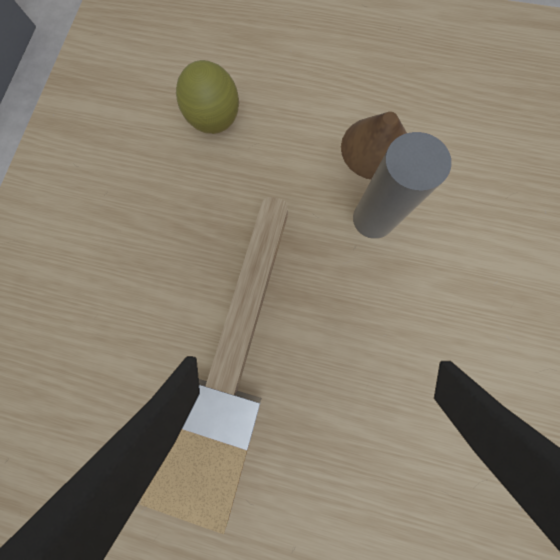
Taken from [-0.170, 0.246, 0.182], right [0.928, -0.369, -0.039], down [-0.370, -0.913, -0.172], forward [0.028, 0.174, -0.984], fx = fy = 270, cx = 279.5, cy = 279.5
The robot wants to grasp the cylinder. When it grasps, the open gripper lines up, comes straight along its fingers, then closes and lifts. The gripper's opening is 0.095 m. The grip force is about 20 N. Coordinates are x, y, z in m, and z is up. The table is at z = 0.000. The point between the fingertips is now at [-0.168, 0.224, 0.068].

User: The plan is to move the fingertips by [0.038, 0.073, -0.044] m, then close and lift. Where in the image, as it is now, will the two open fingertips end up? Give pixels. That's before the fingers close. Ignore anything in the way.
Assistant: [242, 224] and [398, 223]

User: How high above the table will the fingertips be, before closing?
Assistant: 0.024 m

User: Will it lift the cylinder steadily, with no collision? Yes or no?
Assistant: No

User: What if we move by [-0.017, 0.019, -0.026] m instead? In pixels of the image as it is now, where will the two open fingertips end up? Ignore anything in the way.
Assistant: [172, 343] and [359, 345]

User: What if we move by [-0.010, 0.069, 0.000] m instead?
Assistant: [130, 235] and [342, 235]
